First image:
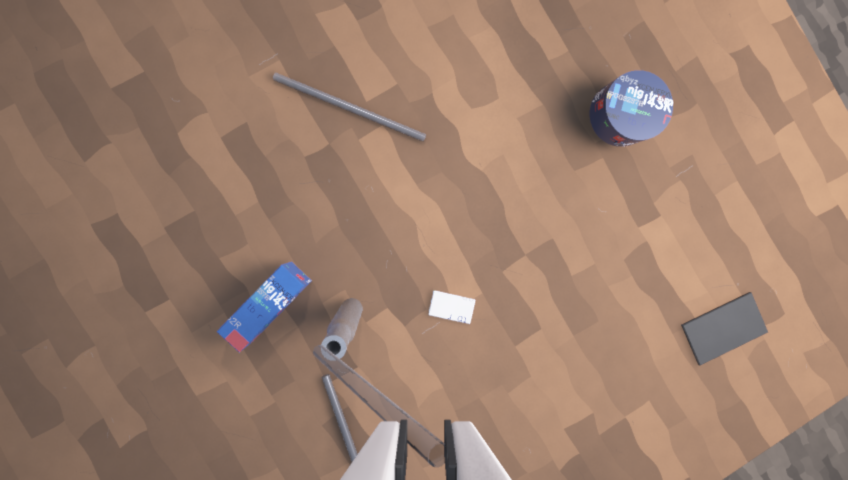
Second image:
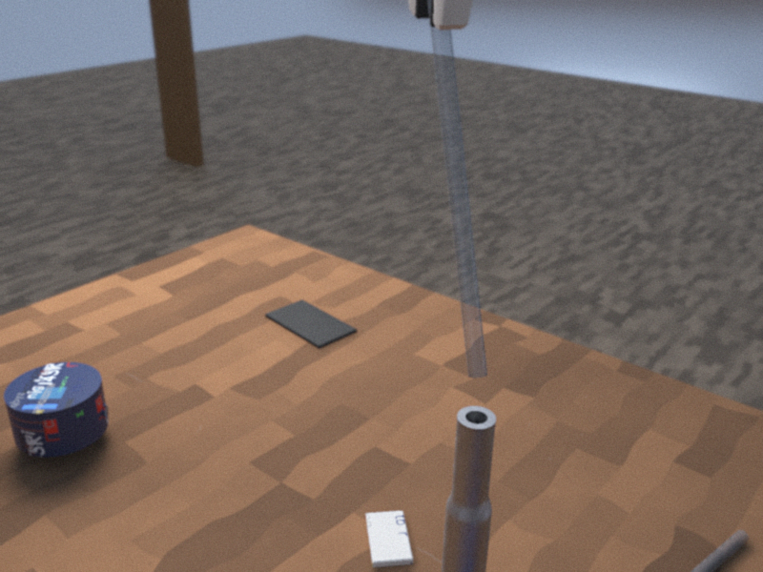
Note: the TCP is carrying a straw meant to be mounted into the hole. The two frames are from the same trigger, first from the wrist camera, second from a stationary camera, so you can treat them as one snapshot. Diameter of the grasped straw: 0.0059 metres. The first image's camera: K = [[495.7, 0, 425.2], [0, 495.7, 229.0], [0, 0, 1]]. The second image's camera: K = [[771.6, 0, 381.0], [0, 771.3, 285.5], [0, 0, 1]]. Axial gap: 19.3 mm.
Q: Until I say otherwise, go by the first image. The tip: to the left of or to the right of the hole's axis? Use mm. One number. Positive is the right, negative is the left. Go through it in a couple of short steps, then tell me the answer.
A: Tip at (319, 351), hole at (333, 347)
Gap along the axis ≈ 19.3 mm
Pushed straight in, it lands at (324, 341)
Its miss has a component of 8.7 px to the left
Scale that way ≈ 2.04 px/mm
Offset = 8.7 / 2.04 = 4.3 mm
So: -4.3
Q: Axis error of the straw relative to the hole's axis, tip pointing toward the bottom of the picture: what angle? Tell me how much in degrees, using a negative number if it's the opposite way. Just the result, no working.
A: 0
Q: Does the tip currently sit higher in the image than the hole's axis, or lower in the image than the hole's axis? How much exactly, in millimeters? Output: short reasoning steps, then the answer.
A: Tip at (319, 351), hole at (333, 347)
Gap along the axis ≈ 19.3 mm
Pushed straight in, it lands at (324, 341)
Its miss has a component of 6.2 px toward the top of the picture
Scale that way ≈ 2.02 px/mm
Offset = 6.2 / 2.02 = 3.1 mm
So: higher, 3.1 mm
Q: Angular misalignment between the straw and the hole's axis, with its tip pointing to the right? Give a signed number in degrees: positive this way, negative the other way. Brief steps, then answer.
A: Tip at (319, 351)
50 mm back along its center line: (352, 380)
If it were straight, that would be at (300, 385)
The difference has a component of 51.7 px to the right
At about 2.81 px/mm, that's 51.7 / 2.81 = 18.4 mm
Its tail end leans asin(18.4 / 50) = 22° that way, so its tip points to the left
So: -22
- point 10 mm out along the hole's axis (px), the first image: (331, 352)
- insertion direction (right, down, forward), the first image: [-0.08, 0.00, 1.00]
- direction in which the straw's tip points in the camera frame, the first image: [-0.44, 0.01, 0.90]
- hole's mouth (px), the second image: (476, 417)
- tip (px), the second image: (477, 375)
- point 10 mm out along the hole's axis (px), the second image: (478, 391)
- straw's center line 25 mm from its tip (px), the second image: (469, 295)
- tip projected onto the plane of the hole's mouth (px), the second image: (473, 426)
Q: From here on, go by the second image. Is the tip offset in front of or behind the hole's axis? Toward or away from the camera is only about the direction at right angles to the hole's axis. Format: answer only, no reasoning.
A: in front
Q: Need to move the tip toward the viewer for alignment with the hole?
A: no
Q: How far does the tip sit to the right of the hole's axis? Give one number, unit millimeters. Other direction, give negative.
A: -0.7
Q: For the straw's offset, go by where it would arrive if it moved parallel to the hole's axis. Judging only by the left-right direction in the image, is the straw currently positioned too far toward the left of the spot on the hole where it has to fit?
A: Yes
